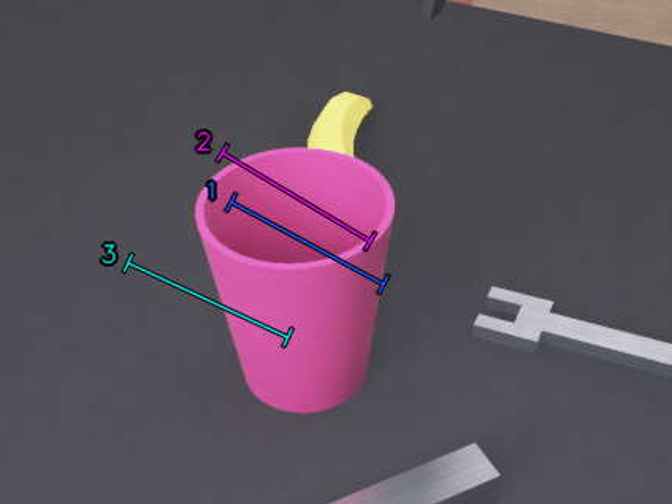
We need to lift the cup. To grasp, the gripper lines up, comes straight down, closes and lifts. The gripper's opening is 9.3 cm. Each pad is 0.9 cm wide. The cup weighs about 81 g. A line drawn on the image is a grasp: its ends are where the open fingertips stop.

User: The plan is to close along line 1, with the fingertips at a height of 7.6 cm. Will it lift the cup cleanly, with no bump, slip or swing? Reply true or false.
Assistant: true
